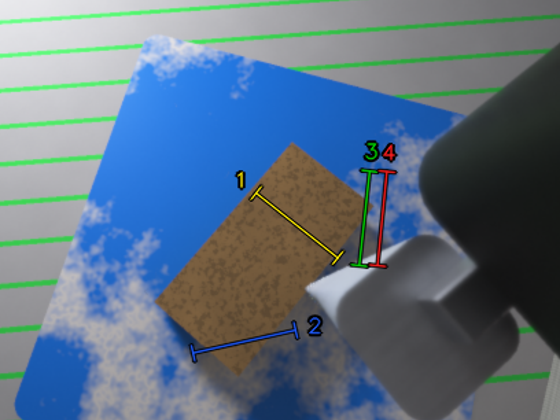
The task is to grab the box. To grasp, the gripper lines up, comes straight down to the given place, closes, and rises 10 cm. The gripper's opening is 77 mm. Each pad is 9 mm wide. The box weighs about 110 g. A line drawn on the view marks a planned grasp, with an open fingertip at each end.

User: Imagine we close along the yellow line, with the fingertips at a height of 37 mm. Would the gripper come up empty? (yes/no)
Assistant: yes
